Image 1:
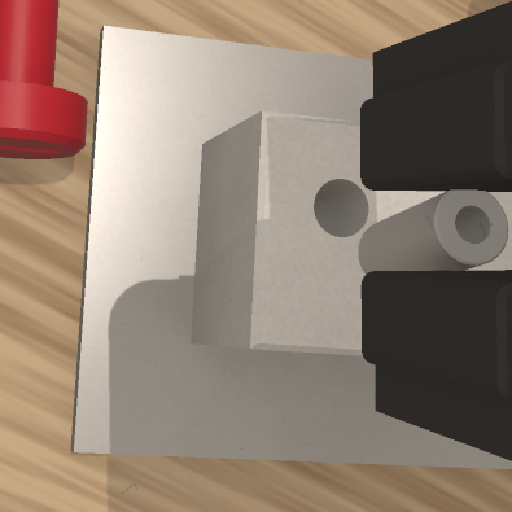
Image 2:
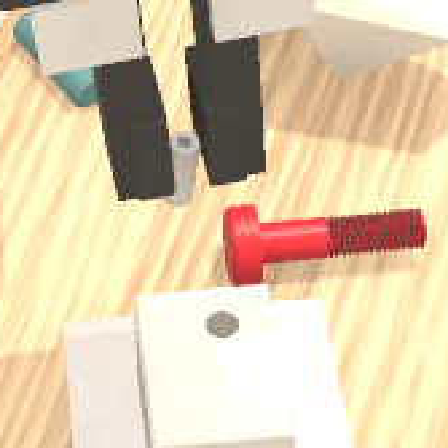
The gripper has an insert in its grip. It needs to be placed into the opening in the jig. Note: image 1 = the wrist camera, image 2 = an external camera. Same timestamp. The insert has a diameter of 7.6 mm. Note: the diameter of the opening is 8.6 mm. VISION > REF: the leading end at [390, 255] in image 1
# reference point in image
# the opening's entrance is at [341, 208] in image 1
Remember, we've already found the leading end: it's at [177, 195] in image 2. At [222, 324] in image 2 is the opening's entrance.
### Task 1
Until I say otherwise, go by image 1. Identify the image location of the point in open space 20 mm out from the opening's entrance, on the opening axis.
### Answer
[405, 192]

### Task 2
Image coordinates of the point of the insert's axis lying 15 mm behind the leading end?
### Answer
[460, 229]

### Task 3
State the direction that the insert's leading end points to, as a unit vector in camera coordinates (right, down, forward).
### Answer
[-0.22, 0.22, 0.95]

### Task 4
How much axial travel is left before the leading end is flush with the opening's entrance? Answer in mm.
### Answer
37.2 mm

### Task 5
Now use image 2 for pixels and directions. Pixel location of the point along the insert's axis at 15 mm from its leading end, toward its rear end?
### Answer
[183, 148]

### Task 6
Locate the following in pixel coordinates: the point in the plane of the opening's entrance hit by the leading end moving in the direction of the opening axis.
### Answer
[178, 296]

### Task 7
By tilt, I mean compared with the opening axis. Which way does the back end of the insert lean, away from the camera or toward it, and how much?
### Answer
Away from the camera, 1.5 degrees.

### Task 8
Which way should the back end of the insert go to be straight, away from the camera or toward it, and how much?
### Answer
Toward the camera, 1.5 degrees.

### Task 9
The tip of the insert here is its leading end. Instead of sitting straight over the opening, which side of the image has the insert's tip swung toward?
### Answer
Left

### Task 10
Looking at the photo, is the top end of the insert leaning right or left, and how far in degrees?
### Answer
Right, 6.1°

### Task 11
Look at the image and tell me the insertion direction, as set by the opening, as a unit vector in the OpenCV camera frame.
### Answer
[-0.02, 0.62, 0.79]

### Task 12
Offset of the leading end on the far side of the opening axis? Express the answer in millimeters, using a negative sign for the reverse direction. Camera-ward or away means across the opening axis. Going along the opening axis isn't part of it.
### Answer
9.0

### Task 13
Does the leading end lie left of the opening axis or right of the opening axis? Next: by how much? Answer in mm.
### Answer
Left, 11.0 mm

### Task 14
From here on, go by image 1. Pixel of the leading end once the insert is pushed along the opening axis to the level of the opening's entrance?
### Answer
[271, 269]

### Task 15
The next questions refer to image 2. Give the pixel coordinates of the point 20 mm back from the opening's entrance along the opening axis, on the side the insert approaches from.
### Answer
[223, 272]
